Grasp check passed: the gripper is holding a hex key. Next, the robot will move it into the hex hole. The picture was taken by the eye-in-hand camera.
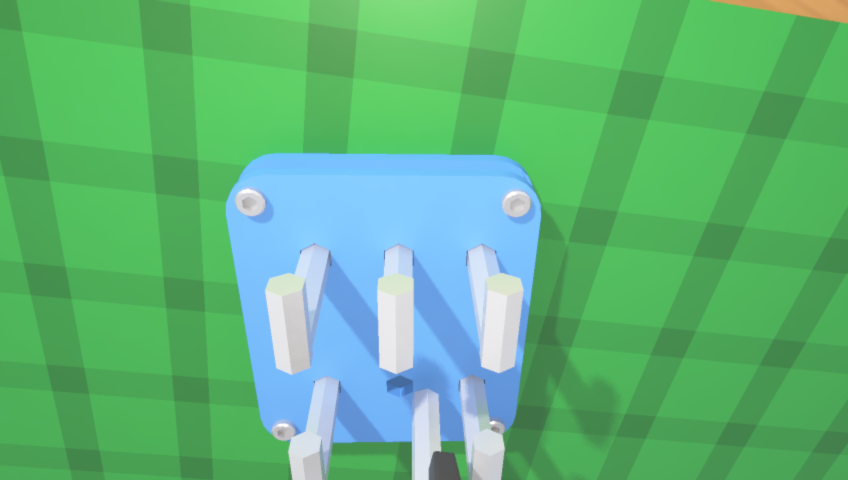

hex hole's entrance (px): [399, 386]
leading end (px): [425, 396]
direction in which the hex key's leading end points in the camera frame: [-0.03, -0.60, 0.80]
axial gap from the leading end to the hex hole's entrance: 4 mm
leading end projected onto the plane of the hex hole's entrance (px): [424, 385]
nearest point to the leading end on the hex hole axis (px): [399, 397]
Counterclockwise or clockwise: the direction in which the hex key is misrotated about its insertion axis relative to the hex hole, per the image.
clockwise
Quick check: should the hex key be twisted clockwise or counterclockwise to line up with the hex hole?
counterclockwise
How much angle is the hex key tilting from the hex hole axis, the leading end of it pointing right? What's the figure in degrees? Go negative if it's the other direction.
0
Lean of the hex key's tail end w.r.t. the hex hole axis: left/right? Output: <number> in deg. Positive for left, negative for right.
0
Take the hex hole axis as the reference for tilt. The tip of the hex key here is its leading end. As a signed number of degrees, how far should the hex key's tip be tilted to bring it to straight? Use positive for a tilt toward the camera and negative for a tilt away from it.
-7°
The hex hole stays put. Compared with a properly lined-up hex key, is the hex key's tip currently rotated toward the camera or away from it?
The tip is rotated 7° toward the camera.
